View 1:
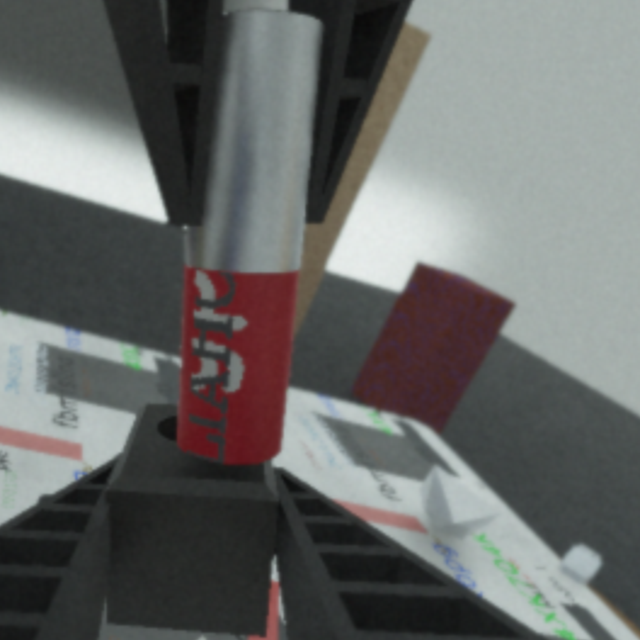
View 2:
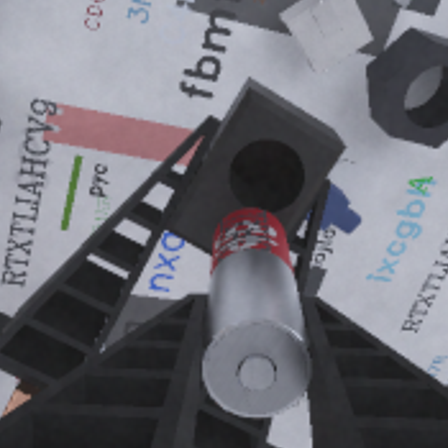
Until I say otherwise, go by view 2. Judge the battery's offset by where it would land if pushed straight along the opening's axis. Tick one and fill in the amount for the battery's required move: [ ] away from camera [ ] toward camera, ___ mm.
Toward camera, 15.8 mm

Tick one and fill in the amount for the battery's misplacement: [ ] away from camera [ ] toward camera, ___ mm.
Away from camera, 15.8 mm

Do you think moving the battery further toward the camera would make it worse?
No

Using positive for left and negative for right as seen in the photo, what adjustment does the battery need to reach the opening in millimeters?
-5.3 mm

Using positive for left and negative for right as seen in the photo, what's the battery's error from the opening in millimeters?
+5.3 mm
